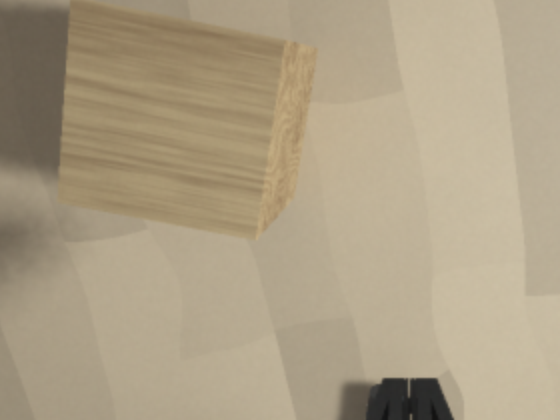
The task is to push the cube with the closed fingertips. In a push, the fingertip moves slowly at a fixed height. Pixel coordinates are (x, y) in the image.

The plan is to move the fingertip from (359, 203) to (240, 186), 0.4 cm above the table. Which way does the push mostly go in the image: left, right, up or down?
left

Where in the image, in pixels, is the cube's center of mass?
(203, 116)

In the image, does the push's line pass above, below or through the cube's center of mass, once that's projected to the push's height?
Below it

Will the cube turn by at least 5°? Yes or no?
Yes
